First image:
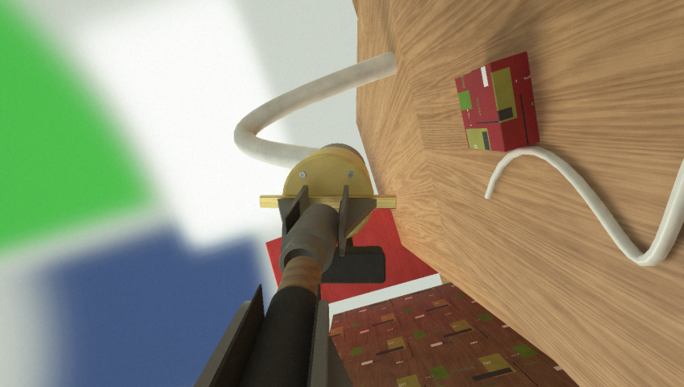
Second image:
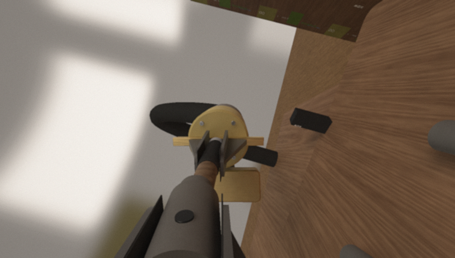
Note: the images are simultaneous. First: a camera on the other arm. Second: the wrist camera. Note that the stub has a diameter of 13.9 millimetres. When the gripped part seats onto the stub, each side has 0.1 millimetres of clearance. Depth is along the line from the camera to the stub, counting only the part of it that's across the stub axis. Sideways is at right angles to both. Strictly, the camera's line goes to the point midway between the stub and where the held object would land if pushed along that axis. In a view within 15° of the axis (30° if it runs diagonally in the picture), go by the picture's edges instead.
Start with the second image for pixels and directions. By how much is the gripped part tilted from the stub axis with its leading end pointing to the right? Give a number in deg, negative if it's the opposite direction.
-6
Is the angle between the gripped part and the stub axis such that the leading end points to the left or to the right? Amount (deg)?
6° left
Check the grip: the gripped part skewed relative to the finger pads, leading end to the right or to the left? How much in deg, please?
3° left
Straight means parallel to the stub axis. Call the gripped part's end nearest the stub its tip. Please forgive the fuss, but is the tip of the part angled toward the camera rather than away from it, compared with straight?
No
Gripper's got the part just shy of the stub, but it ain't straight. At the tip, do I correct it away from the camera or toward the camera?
Toward
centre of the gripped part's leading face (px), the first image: (300, 264)
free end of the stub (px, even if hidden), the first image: (303, 270)
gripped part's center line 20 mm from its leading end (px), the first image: (310, 244)
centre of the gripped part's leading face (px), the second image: (196, 190)
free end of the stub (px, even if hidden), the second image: (201, 186)
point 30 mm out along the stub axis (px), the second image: (188, 223)
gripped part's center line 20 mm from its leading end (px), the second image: (191, 215)
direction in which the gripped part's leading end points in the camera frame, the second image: [-0.05, -0.20, 0.98]
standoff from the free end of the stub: 6.2 mm
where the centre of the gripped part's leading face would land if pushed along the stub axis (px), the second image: (198, 185)
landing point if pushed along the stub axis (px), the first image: (298, 272)
